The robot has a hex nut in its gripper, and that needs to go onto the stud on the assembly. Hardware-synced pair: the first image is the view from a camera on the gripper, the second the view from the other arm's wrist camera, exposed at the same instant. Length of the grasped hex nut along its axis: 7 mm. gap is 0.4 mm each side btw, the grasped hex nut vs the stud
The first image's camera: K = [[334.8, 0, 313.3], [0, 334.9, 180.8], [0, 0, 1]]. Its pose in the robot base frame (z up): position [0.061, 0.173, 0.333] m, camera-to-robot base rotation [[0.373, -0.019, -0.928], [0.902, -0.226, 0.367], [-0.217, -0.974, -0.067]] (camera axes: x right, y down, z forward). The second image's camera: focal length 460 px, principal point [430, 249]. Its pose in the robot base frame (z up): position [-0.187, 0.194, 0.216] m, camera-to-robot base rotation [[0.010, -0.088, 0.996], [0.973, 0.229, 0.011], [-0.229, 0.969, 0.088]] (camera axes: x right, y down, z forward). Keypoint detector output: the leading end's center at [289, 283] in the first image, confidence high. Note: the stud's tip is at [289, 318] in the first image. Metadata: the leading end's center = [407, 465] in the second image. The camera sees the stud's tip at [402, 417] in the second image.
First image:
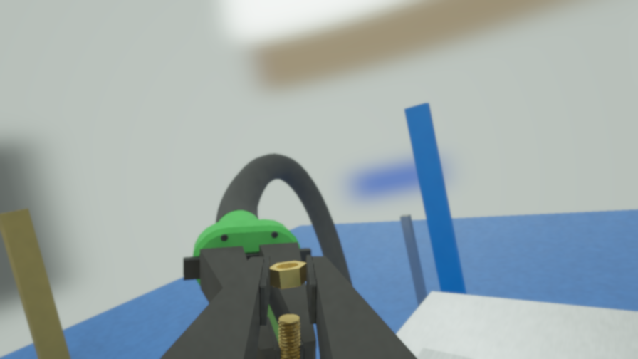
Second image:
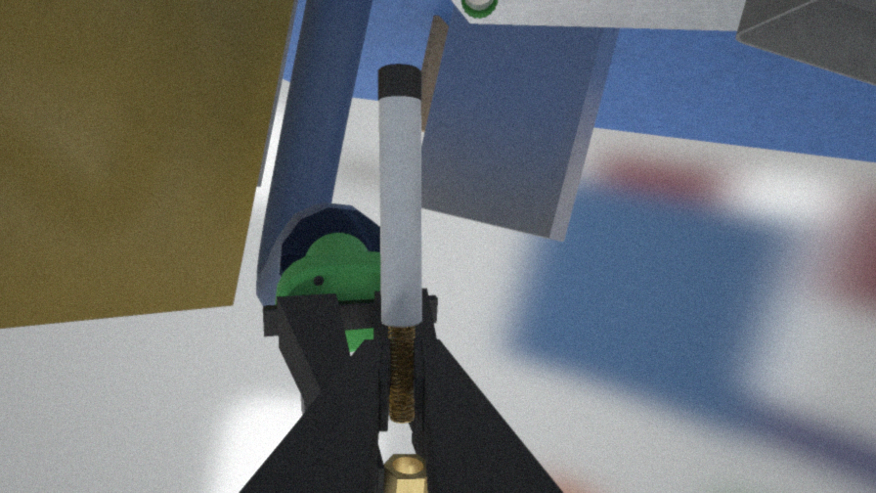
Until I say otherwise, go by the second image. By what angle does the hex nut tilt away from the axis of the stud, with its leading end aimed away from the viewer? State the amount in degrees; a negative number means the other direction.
1
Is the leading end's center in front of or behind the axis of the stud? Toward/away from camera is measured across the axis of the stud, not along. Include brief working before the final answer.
Leading end at [407, 465], stud at [402, 417]
Gap along the axis ≈ 10.9 mm
Pushed straight on, it lands at [407, 427]
Its miss has a component of 10.4 px toward the viewer
Scale that way ≈ 1.62 px/mm
Offset = 10.4 / 1.62 = 6.4 mm
So: In front
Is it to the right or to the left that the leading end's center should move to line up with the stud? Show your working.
Leading end at [407, 465], stud at [402, 417]
Gap along the axis ≈ 10.9 mm
Pushed straight on, it lands at [407, 427]
Its miss has a component of 5.2 px to the right
Scale that way ≈ 3.5 px/mm
Offset = 5.2 / 3.5 = 1.5 mm
So: Left
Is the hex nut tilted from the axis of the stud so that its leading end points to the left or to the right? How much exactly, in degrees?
5° right
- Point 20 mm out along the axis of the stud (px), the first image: [289, 263]
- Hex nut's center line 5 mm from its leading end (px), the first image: [287, 270]
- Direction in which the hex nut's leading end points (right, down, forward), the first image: [0.10, 1.00, -0.01]
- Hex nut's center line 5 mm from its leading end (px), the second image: [406, 482]
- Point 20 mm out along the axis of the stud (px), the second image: [402, 482]
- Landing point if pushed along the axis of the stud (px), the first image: [289, 311]
